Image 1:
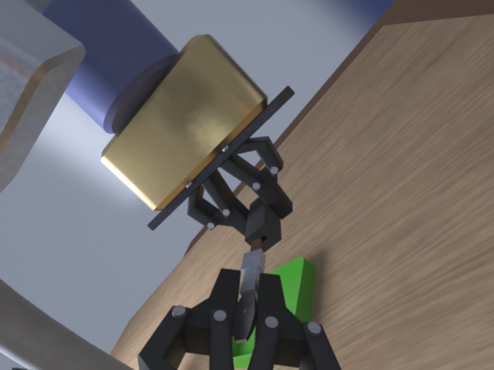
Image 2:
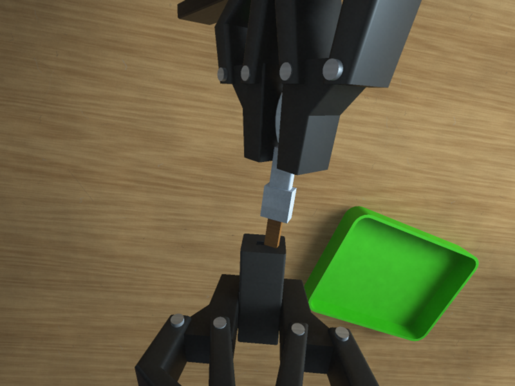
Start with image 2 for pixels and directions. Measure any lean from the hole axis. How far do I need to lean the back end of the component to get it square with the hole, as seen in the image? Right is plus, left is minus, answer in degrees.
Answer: -4°

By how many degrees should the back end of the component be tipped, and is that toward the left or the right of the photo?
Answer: 4°, toward the left.

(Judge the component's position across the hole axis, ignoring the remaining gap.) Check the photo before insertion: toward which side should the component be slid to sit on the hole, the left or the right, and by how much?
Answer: The left, 3 mm

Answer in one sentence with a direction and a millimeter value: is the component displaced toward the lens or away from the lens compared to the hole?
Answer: It is displaced 2 mm toward the lens.

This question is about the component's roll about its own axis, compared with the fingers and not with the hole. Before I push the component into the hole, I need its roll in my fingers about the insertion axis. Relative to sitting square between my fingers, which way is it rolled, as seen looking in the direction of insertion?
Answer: Counterclockwise

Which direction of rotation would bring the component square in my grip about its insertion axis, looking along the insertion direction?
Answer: Clockwise
